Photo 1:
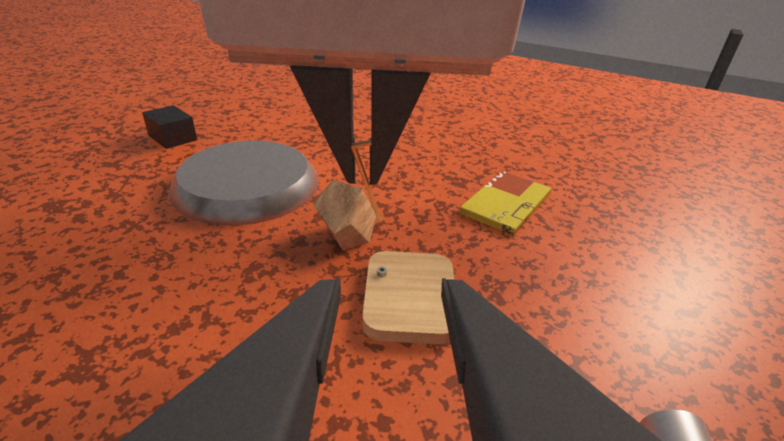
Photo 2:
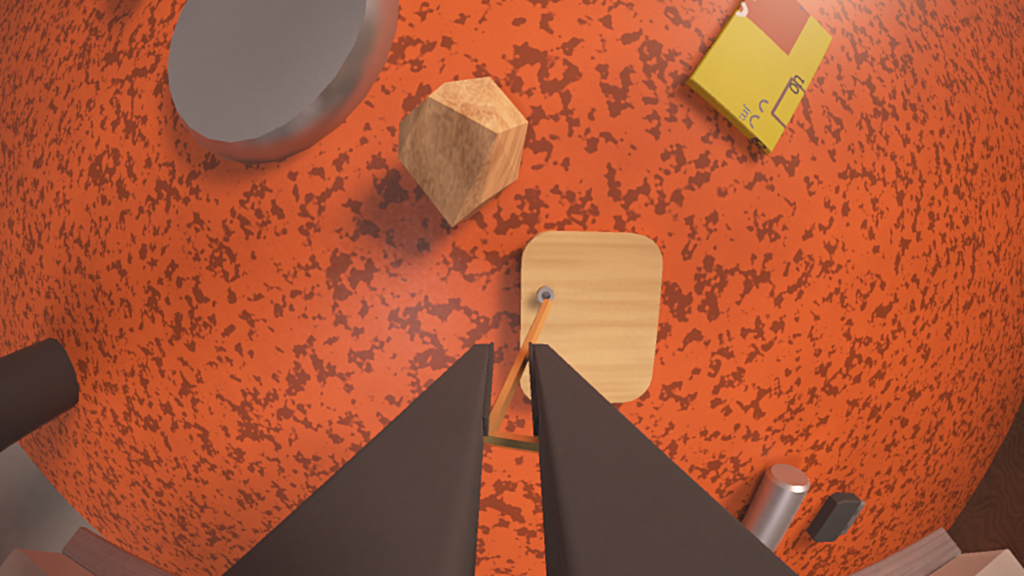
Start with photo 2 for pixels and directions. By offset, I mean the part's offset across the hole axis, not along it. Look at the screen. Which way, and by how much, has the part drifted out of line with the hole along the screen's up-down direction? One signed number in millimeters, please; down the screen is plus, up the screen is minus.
-5 mm
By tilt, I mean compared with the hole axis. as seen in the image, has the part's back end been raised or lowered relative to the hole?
it's been lowered.
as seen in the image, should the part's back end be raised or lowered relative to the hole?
it should be raised.
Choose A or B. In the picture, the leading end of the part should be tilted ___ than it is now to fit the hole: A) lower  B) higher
A
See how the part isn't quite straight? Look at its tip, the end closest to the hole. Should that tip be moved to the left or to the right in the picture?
Left
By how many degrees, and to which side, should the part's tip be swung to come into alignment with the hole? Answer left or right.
15 degrees, left
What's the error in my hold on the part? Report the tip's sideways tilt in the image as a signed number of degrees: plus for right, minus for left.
15°
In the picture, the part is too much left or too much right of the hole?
Too much left
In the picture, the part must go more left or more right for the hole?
More right
